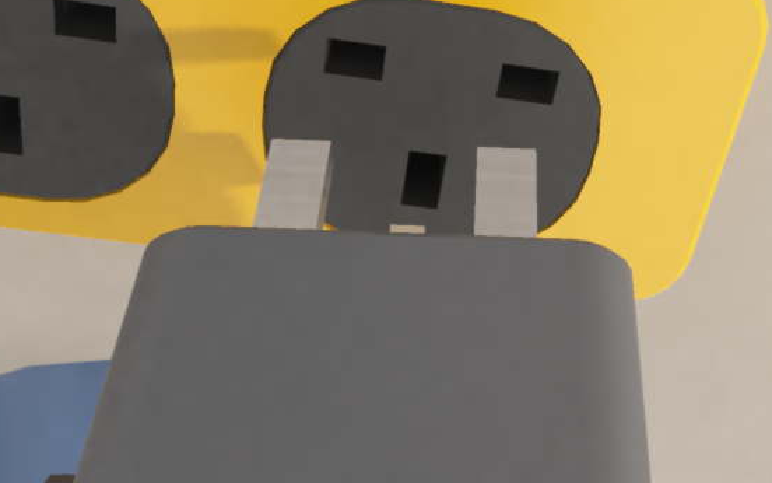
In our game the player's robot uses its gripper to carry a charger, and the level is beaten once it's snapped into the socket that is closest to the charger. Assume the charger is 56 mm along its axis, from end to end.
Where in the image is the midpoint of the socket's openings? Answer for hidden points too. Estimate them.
(431,134)

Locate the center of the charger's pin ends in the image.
(407,204)

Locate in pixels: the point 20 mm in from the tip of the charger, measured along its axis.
(391,364)

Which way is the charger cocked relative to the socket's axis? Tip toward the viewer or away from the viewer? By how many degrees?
16° toward

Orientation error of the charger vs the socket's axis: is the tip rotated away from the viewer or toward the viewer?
toward

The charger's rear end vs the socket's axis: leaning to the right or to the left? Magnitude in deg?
0°

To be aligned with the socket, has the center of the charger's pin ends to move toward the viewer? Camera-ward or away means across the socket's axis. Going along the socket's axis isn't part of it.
no

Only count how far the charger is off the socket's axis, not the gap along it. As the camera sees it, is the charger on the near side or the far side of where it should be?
the near side

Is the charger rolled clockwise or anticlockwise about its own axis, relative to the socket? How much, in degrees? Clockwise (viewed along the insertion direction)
8° anticlockwise

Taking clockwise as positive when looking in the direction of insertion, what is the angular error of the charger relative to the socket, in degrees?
-8°
